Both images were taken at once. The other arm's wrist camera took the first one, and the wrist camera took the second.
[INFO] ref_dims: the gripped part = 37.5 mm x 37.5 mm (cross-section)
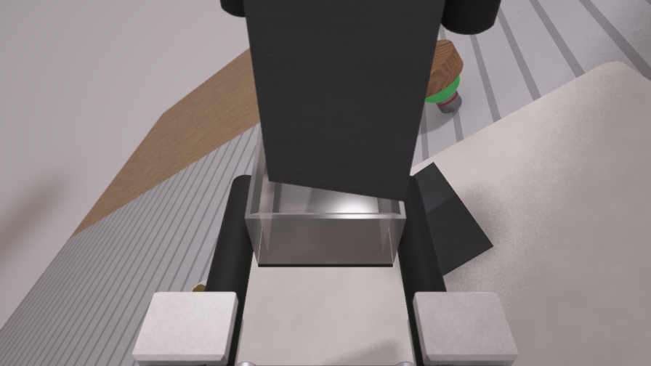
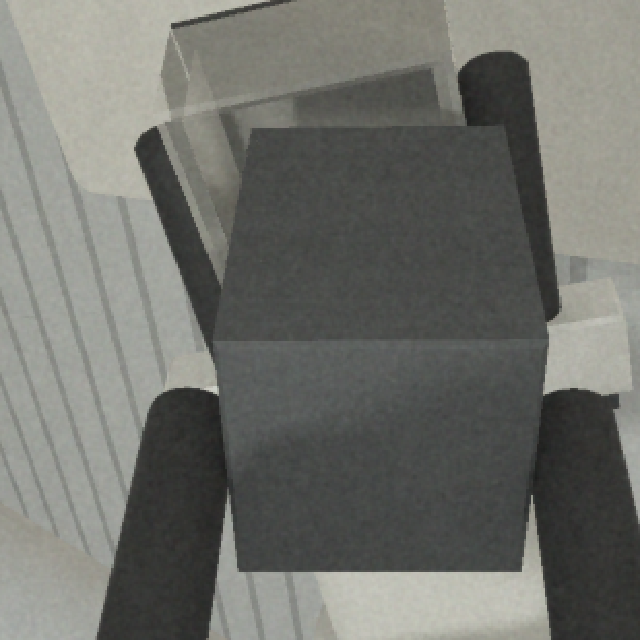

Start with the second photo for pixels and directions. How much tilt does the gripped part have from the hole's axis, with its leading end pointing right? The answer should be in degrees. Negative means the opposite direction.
1

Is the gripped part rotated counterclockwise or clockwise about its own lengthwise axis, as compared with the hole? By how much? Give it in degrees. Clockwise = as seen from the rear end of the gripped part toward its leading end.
12° clockwise

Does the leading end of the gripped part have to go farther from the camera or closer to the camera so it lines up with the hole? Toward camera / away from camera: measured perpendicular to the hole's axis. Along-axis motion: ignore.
Closer

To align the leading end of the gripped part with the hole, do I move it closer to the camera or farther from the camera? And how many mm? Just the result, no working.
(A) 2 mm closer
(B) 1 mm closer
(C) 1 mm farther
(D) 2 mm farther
B

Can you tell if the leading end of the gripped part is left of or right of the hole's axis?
Right

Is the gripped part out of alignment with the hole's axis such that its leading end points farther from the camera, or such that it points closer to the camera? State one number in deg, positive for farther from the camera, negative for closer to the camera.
6
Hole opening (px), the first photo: (325, 159)
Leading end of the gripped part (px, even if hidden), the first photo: (346, 150)
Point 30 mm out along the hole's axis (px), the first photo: (325, 81)
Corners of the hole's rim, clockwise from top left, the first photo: (269, 118), (381, 118), (393, 208), (257, 208)
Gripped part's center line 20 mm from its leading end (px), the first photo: (349, 92)
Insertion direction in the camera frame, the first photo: [0.00, 0.63, 0.77]
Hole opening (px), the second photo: (334, 207)
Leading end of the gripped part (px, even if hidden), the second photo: (377, 234)
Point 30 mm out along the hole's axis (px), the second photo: (335, 328)
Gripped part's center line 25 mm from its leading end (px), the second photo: (378, 323)
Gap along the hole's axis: 6 mm
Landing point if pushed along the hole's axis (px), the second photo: (376, 210)
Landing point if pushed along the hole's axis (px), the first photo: (345, 164)
